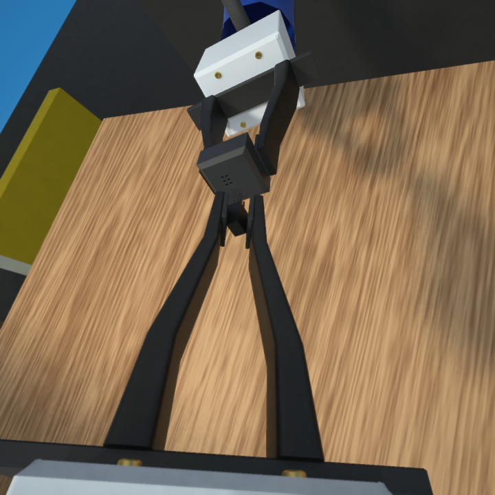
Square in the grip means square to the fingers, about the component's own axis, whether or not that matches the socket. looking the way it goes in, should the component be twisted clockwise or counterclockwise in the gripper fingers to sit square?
clockwise
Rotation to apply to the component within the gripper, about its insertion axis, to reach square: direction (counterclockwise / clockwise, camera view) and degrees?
clockwise, 32°
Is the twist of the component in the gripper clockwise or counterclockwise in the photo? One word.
counterclockwise
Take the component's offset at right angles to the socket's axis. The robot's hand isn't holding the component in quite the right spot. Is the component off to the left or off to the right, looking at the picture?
It's off to the right.
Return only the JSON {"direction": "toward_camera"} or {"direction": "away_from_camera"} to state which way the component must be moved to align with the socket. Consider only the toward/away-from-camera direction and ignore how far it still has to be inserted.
{"direction": "away_from_camera"}
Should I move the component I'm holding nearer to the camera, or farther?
I should move it farther.
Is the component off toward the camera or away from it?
toward
